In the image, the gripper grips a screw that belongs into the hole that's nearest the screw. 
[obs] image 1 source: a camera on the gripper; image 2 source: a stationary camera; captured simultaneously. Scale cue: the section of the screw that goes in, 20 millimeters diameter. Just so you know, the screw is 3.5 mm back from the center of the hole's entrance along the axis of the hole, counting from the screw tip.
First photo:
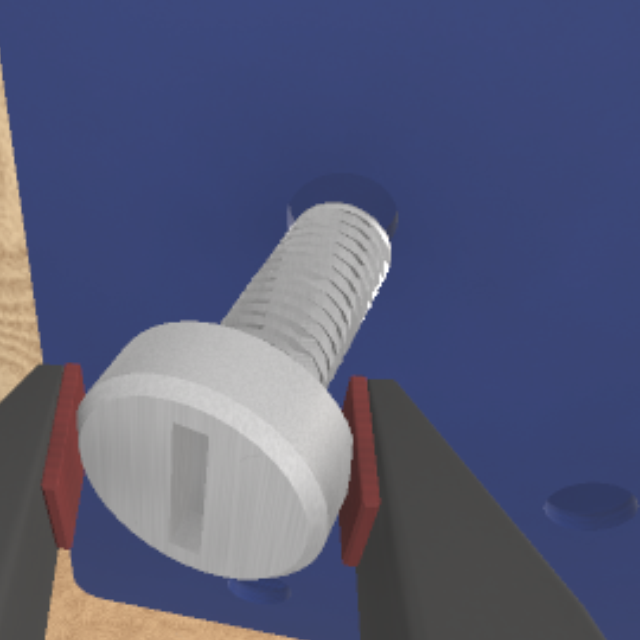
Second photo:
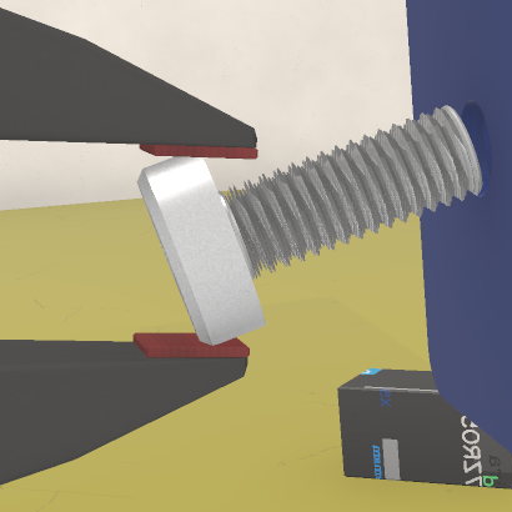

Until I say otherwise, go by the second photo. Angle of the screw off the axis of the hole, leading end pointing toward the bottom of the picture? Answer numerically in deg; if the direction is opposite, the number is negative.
-15
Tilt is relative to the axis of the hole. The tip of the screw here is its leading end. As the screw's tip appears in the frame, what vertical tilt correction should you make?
Tip tilted down
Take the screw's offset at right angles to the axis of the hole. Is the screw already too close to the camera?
Yes
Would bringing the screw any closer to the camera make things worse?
Yes
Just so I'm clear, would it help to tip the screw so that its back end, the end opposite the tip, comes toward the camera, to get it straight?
Yes
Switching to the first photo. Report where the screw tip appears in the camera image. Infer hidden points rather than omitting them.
[340, 247]
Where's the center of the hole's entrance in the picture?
[341, 219]
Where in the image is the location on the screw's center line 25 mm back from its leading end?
[292, 325]
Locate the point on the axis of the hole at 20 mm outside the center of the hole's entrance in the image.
[333, 291]
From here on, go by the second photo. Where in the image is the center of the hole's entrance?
[475, 148]
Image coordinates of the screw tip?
[464, 148]
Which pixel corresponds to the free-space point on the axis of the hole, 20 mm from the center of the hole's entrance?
[382, 157]
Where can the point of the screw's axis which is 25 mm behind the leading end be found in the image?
[351, 191]
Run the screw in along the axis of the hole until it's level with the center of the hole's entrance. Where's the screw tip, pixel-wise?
[480, 146]
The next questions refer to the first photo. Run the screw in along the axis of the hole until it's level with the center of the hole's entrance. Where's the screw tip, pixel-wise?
[341, 236]
